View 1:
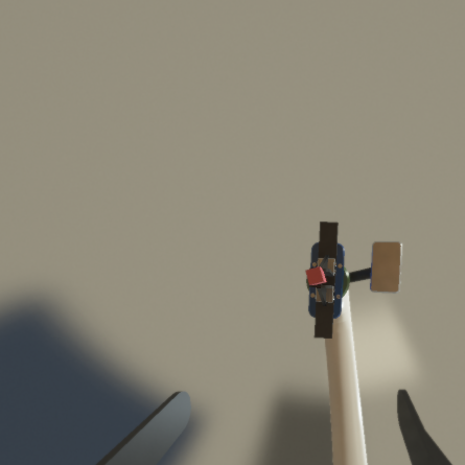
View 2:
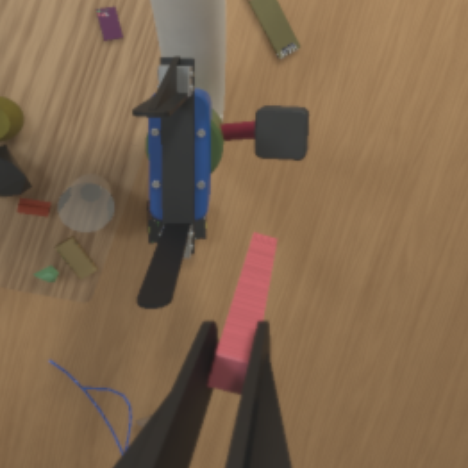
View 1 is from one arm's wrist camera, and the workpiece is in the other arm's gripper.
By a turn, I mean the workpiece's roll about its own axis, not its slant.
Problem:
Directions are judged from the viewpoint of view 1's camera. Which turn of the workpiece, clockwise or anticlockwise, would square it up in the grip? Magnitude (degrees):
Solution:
18° clockwise

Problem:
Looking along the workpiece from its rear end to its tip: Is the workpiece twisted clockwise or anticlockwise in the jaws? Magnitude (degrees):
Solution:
18° clockwise

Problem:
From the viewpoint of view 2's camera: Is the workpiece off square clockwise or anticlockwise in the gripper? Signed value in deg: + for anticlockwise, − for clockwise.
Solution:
-18

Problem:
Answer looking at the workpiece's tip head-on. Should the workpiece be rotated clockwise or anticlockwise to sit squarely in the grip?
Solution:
clockwise

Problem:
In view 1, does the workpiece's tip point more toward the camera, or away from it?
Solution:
toward
